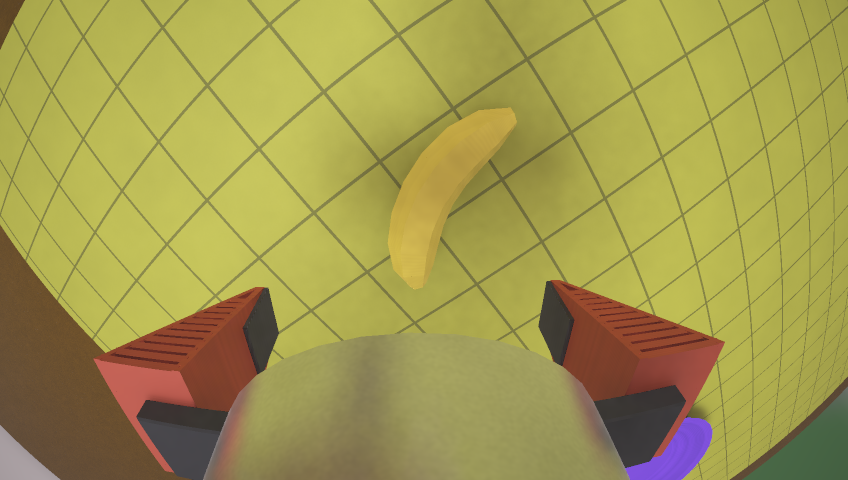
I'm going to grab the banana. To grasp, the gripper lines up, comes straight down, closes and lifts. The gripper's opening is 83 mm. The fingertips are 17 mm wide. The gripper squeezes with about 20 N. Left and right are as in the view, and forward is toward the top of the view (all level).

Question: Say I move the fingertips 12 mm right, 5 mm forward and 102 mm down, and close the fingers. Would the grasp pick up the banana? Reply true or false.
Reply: true

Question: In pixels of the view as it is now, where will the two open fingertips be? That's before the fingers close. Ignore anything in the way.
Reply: (349, 192) and (504, 190)

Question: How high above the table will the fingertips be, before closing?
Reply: 9 mm

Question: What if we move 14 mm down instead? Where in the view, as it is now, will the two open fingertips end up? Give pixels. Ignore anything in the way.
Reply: (285, 286) and (529, 280)

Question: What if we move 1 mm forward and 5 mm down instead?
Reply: (277, 298) and (537, 291)
